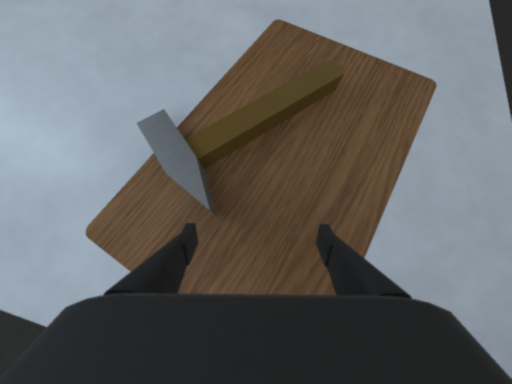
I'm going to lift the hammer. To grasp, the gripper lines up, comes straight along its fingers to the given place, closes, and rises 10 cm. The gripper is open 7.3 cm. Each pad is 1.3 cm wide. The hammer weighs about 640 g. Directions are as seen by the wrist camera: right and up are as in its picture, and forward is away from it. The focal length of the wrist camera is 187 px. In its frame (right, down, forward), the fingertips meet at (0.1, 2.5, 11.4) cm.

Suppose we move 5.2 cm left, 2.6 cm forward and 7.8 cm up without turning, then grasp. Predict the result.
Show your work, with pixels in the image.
Open fingertips: (139, 120) and (236, 121)
Their height above the table: 6.0 cm
Way in: clear.
Between the pads: nothing. They close 3.8 cm short of it.
Answer: The fingers miss it, and close on air.
